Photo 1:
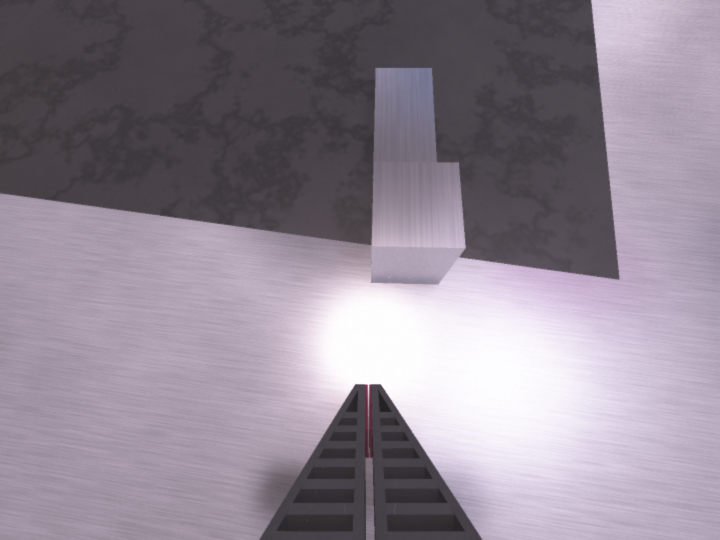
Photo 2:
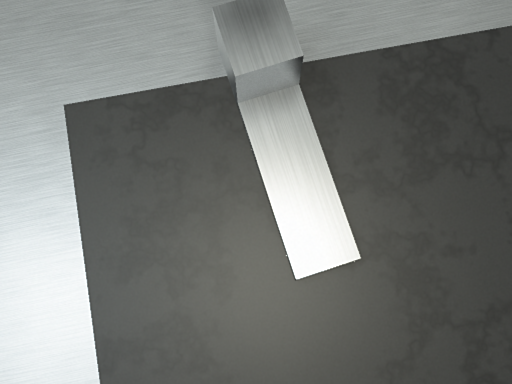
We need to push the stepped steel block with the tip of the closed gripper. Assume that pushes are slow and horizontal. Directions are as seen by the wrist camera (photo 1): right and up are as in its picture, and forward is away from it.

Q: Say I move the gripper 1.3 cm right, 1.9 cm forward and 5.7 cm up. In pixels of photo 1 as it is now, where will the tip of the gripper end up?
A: [395, 254]

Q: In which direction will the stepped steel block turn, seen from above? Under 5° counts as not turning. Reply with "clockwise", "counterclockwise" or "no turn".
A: no turn

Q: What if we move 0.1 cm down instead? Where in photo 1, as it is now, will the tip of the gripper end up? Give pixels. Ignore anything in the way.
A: [368, 398]
